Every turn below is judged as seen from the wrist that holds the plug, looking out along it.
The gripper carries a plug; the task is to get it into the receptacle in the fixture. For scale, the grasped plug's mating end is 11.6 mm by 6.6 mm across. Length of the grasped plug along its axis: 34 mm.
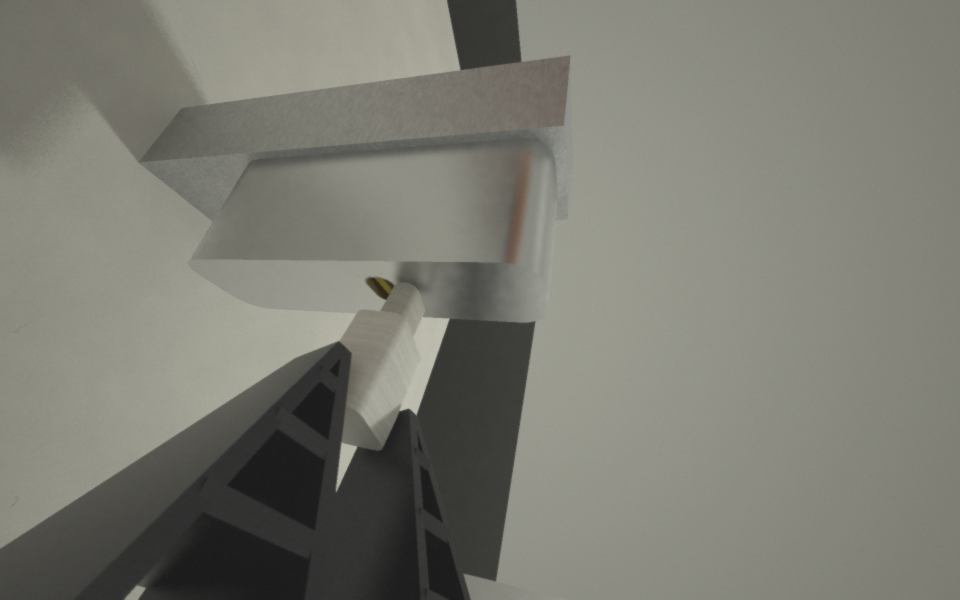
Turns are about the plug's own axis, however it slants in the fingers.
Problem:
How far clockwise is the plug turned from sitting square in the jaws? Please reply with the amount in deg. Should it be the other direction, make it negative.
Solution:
21

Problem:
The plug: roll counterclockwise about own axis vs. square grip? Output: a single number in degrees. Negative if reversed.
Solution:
-21
